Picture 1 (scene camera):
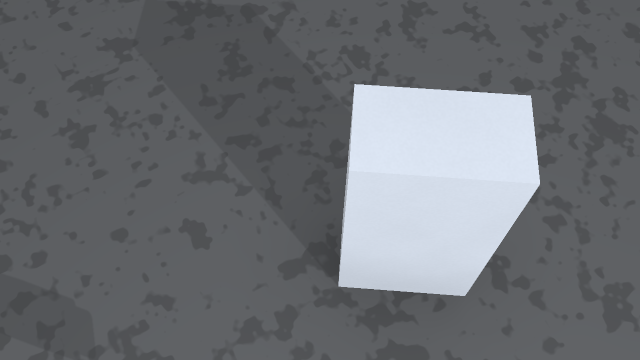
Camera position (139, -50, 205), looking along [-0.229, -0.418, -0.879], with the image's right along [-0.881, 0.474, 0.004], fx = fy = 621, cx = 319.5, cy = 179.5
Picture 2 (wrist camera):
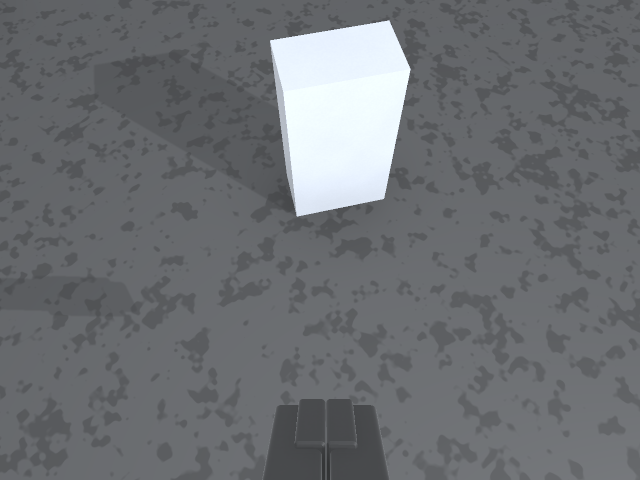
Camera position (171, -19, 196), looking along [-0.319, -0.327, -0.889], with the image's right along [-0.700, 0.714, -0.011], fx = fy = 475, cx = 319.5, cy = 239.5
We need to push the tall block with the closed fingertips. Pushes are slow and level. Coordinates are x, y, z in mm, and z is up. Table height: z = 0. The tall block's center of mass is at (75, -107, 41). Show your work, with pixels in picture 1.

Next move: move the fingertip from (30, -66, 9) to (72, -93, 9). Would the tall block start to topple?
Center of mass: (418, 207)
Path: (585, 289) to (432, 278)
The push is 9 mm up, and the edge of the base is 23 mm past the center of mass.
Tipping takes table friction over about 2.6, and most tables have less.
Answer: No
